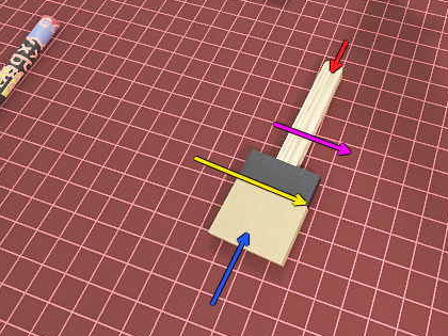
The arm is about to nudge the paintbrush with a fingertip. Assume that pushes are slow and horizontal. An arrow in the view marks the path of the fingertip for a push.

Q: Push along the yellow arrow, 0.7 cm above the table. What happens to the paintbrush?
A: It slides, and turns counterclockwise by about 35° (seen from above).

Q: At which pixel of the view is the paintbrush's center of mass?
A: (284, 170)
